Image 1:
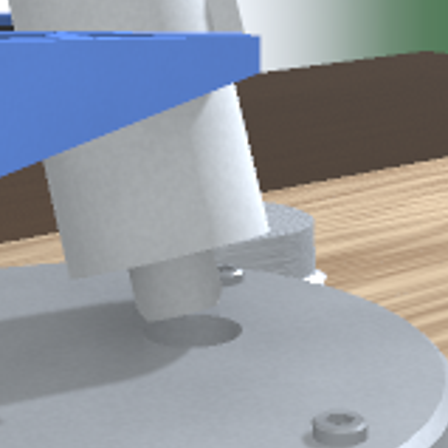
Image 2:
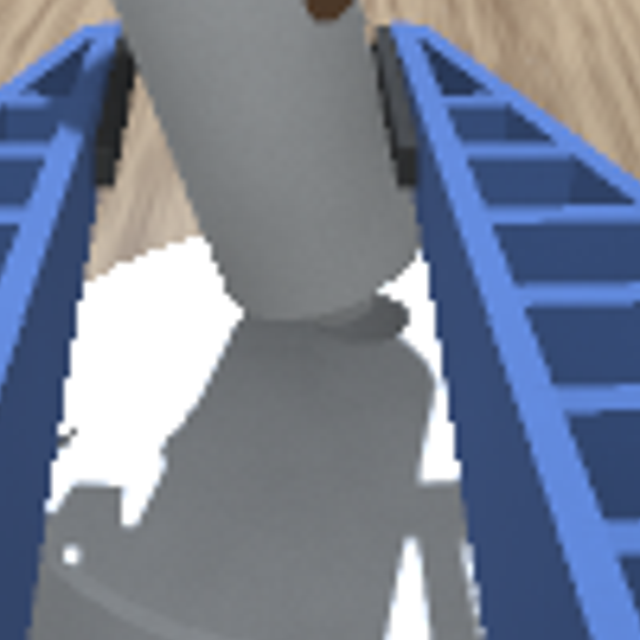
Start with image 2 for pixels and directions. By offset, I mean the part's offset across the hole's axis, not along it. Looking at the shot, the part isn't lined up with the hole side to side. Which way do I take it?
Right

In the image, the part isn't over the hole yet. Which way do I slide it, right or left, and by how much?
Right, 2.7 mm

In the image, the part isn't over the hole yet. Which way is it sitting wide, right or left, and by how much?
Left, 2.7 mm

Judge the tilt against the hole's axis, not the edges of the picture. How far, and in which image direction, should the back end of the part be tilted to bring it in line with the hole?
17.7° to the right

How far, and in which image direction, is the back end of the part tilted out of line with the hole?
17.7° to the left

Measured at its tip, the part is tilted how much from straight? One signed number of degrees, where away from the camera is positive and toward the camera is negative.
+2.4°
